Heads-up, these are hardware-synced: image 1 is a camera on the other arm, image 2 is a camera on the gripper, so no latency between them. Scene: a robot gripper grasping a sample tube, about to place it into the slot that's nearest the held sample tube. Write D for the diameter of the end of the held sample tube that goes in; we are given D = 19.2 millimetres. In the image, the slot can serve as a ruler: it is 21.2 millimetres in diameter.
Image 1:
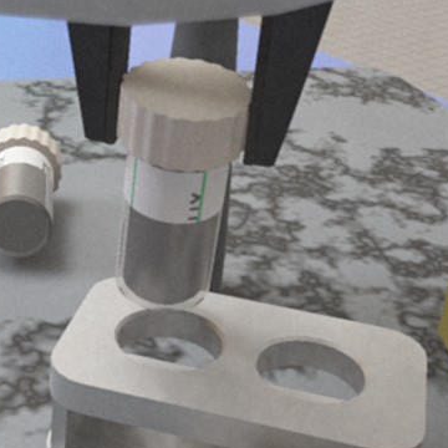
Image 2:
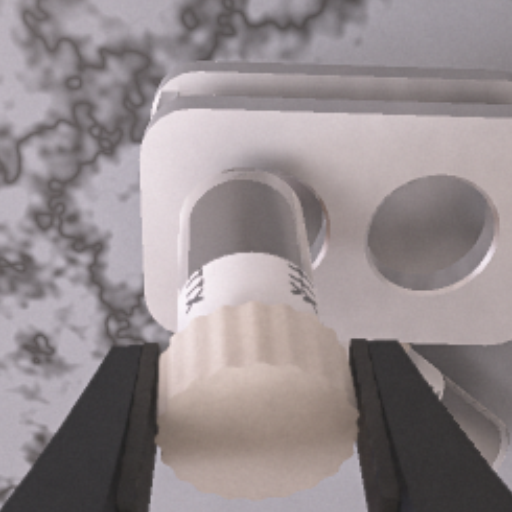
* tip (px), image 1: (162, 284)
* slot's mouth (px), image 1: (170, 337)
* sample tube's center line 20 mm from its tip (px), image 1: (172, 203)
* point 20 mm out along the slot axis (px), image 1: (179, 250)
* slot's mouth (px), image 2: (263, 233)
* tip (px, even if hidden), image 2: (241, 219)
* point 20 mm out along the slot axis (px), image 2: (266, 293)
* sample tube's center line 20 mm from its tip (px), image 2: (247, 299)
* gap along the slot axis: 0.008 m
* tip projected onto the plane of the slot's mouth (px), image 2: (241, 198)
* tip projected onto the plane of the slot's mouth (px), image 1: (158, 318)
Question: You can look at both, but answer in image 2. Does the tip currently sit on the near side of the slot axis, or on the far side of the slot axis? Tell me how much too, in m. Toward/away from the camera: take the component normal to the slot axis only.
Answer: 0.006 m to the near side
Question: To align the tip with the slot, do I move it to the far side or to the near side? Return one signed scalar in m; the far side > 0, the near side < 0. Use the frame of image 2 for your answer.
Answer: 0.006
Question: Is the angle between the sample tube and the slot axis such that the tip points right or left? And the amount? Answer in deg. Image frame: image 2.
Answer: 2° left
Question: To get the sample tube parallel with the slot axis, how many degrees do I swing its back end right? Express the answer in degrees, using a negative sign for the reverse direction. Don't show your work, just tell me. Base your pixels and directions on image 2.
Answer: -2
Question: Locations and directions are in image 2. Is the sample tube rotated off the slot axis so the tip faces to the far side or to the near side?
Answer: near side
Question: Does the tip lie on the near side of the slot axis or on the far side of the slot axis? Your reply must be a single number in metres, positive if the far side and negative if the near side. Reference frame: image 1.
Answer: 0.007
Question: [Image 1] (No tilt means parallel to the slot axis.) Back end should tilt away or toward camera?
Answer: away
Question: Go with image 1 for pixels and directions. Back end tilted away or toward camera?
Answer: toward
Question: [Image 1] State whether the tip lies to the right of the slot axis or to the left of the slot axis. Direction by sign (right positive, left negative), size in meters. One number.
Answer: -0.003
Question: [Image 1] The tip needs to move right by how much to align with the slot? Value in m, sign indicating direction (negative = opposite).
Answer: 0.003
